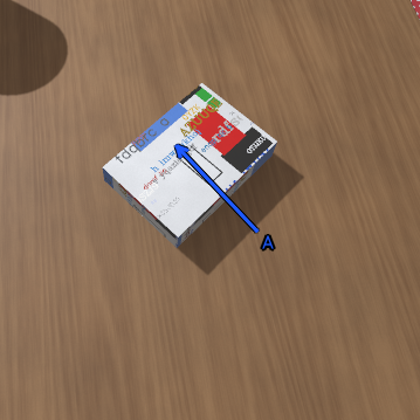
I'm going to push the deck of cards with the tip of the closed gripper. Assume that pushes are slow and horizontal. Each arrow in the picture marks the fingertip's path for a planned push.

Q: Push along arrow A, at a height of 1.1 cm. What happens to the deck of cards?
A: It slides along with almost no turn.
